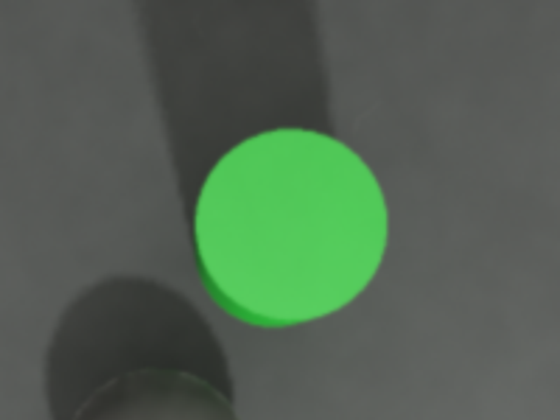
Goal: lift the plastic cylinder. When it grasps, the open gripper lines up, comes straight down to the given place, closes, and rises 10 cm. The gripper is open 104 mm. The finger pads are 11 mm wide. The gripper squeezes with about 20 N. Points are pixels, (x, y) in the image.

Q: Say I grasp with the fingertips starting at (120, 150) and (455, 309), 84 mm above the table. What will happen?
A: It's held firmly, and lifts cleanly.
